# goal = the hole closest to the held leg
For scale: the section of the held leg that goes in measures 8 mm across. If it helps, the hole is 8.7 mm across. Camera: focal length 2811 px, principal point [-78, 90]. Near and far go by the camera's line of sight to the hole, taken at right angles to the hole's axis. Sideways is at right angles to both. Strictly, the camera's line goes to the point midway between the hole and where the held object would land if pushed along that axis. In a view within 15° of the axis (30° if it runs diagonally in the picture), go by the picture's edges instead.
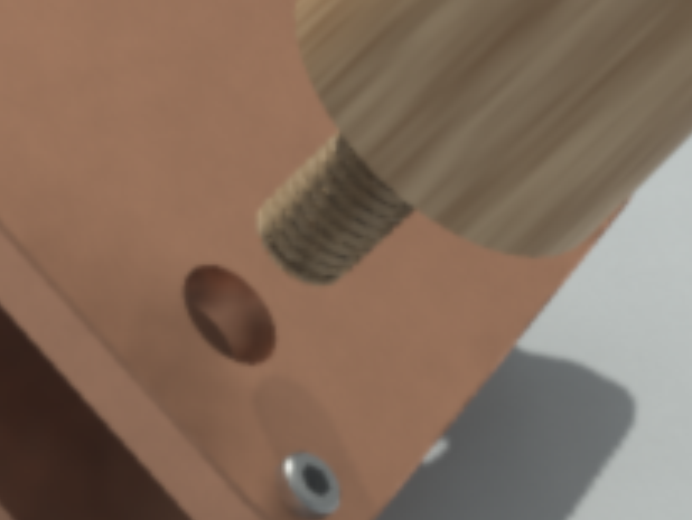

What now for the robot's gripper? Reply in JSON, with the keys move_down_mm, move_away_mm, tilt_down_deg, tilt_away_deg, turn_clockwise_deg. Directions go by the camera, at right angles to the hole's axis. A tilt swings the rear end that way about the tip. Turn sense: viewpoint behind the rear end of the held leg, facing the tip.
{"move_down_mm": 0.7, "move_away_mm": -1.6, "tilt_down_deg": 3, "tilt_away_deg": 1, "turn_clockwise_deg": 0}
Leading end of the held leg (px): [297, 245]
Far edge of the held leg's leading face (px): [320, 225]
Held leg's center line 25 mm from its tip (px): [513, 39]
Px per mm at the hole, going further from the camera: 8.1
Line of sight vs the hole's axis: 53°
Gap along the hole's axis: 7.7 mm
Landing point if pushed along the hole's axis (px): [233, 299]
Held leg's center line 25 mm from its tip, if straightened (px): [528, 51]
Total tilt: 3°
